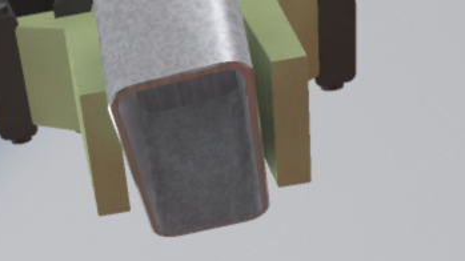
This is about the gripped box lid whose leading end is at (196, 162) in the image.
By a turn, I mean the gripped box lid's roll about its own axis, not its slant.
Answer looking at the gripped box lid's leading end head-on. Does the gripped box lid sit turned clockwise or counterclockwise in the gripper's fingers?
Counterclockwise
